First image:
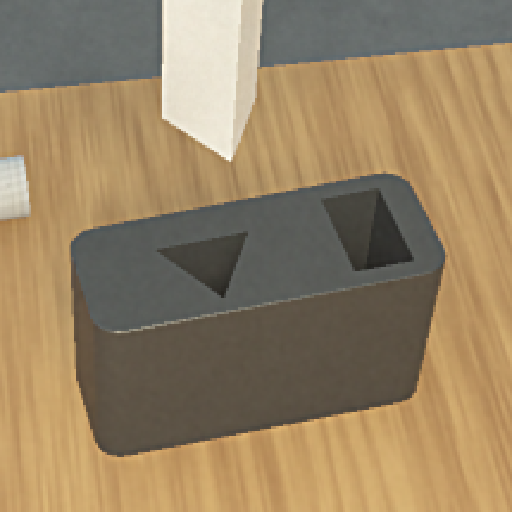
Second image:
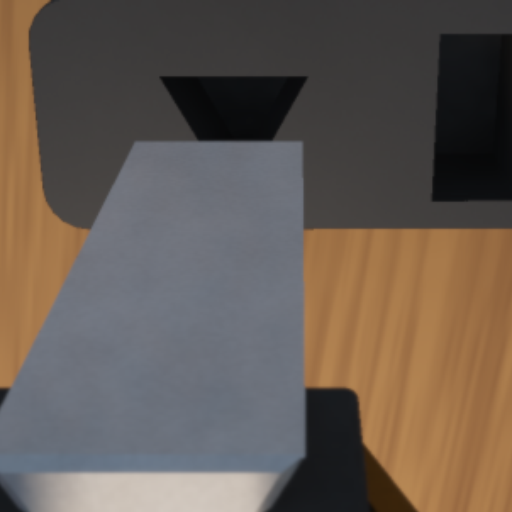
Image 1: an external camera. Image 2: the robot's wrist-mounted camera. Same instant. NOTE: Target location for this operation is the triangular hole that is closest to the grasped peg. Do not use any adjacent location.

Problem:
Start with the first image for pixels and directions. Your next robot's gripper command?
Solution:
It's lined up and straight, so guide it straight in.
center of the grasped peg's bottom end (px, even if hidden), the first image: [215, 129]
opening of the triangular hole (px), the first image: [208, 259]
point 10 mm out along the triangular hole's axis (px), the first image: [210, 232]
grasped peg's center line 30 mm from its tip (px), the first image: [220, 28]
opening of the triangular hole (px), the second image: [234, 120]
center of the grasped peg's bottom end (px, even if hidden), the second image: [220, 187]
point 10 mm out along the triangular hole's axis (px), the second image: [232, 132]
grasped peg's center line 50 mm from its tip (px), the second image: [195, 305]
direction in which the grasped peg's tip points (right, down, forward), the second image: [0.00, -0.46, 0.89]
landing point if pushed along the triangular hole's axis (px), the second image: [234, 120]
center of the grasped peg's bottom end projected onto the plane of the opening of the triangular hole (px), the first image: [208, 259]
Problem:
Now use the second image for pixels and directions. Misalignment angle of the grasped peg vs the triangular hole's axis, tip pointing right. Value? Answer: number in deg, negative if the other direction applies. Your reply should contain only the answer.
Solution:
0
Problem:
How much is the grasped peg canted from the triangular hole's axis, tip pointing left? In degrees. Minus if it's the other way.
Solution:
0
